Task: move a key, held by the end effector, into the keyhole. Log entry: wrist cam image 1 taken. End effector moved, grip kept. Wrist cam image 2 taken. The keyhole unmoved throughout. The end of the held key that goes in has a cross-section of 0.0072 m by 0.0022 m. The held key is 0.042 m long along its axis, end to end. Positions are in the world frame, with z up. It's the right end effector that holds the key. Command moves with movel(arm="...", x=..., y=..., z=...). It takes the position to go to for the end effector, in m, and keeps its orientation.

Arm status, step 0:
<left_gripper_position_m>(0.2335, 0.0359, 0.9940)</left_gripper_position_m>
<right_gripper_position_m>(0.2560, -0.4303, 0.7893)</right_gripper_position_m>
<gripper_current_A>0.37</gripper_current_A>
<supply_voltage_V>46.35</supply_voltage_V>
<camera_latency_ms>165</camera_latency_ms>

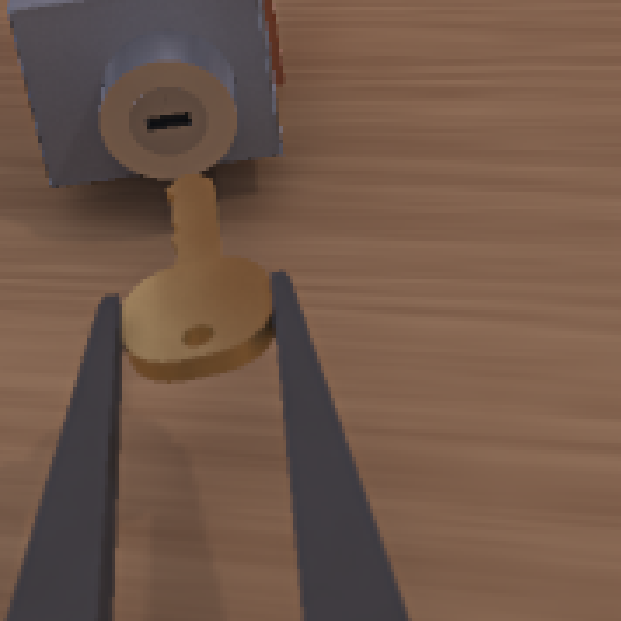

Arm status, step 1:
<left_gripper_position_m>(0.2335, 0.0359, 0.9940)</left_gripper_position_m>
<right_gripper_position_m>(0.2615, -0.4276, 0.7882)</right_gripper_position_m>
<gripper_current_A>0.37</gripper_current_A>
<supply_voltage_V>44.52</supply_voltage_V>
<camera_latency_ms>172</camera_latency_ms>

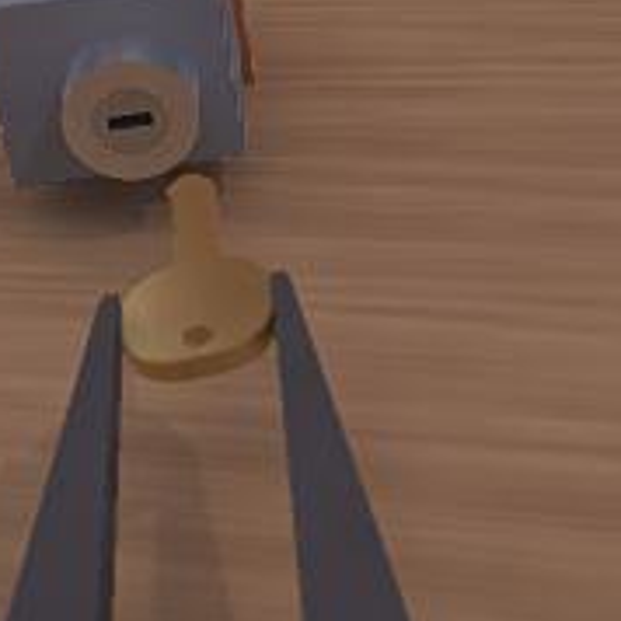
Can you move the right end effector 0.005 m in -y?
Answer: movel(arm="right", x=0.2615, y=-0.4326, z=0.7882)
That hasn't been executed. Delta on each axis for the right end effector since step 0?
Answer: (0.0055, 0.0027, -0.0011)
